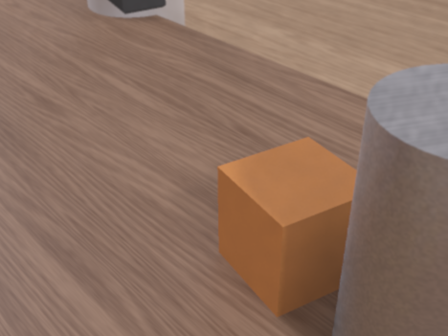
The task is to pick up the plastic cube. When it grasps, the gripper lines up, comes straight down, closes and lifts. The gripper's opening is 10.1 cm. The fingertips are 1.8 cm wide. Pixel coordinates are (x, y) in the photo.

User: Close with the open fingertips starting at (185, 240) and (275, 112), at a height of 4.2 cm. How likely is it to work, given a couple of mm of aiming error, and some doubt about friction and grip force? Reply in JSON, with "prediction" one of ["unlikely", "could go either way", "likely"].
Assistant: {"prediction": "unlikely"}
